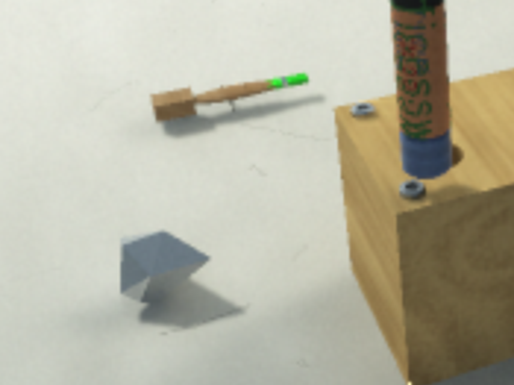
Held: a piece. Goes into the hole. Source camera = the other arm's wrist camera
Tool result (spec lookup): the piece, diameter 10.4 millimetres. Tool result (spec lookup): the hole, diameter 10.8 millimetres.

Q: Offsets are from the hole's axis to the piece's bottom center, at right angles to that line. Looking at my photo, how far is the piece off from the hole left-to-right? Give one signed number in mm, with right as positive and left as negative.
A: -3 mm

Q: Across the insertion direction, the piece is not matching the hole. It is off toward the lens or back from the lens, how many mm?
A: Toward the lens, 12 mm.

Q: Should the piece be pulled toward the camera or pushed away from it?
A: pushed
